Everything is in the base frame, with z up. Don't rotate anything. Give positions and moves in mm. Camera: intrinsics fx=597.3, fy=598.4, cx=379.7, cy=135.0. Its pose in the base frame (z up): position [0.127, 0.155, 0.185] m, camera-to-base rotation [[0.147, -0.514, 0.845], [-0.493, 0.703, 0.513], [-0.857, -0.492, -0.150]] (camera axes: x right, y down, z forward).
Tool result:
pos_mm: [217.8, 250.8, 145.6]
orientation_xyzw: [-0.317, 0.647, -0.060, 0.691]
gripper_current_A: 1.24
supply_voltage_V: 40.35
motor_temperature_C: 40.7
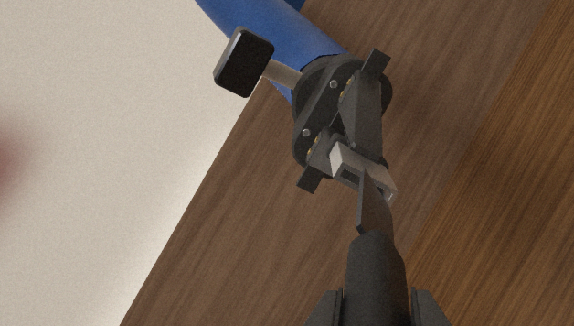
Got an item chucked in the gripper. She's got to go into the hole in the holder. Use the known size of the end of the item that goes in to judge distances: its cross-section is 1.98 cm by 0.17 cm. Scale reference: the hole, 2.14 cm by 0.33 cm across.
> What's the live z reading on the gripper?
145.6 mm
